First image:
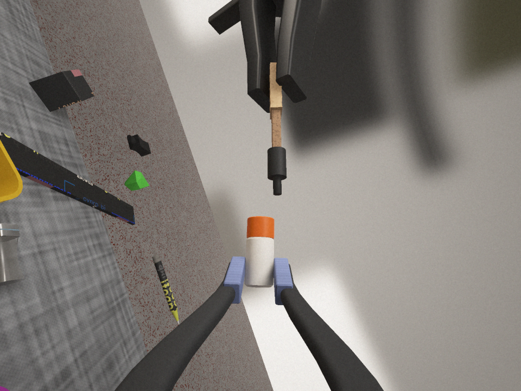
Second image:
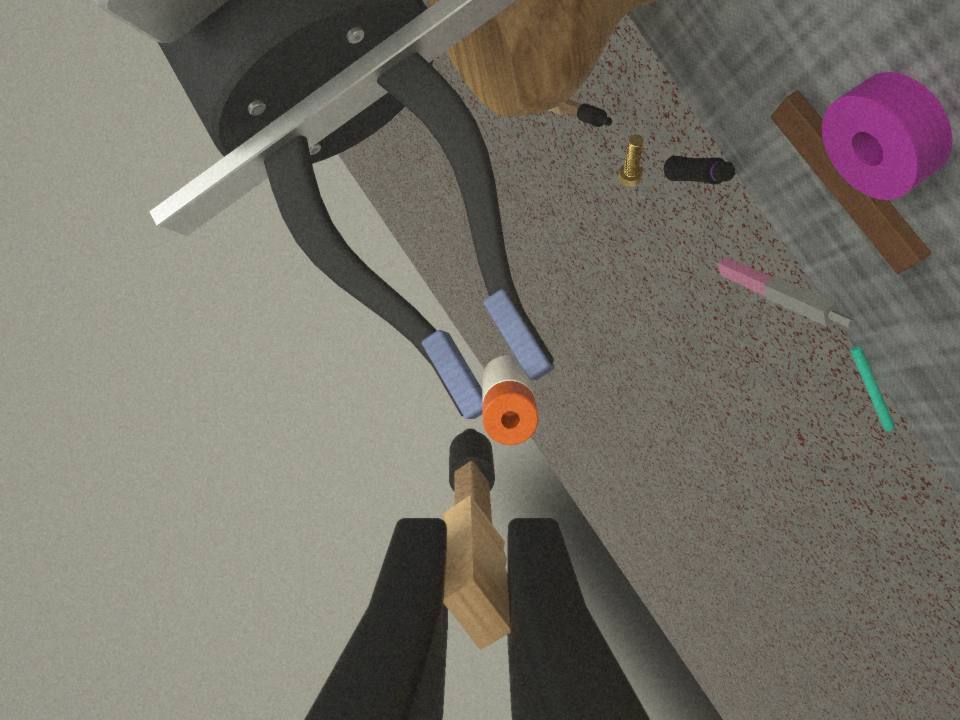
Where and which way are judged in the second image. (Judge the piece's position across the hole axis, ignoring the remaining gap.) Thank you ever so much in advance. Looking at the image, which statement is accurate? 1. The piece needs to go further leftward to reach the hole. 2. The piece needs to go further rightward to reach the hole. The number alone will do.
2
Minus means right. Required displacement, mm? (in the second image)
-9.9 mm
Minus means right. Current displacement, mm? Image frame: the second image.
9.9 mm
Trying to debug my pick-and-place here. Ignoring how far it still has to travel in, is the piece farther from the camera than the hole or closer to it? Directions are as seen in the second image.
Closer
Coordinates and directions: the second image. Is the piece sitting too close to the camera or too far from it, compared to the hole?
Too close
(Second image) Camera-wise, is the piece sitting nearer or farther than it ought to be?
nearer
